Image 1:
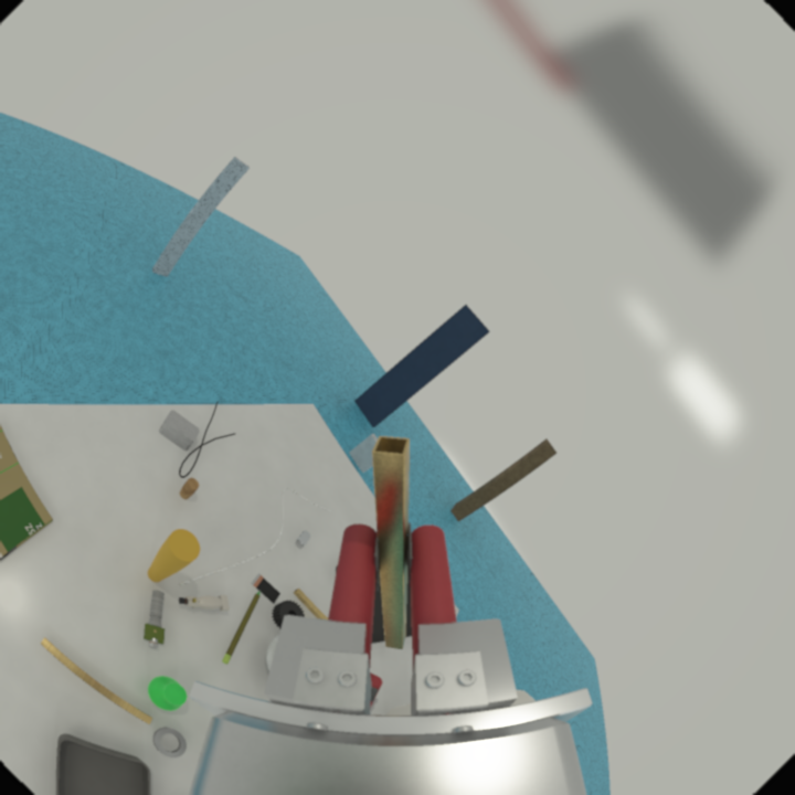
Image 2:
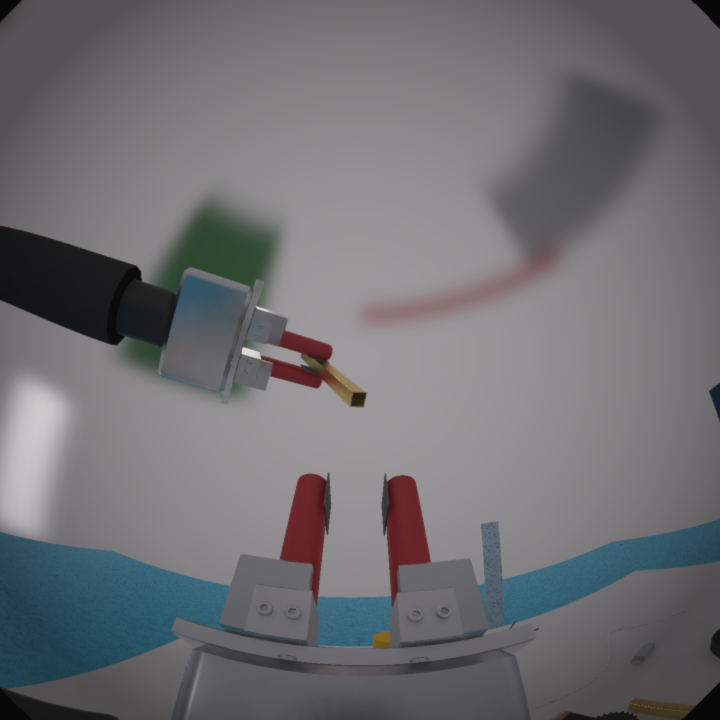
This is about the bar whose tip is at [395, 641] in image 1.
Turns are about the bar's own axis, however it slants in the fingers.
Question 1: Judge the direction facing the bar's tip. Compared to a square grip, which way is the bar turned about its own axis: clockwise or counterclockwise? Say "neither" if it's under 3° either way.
Counterclockwise
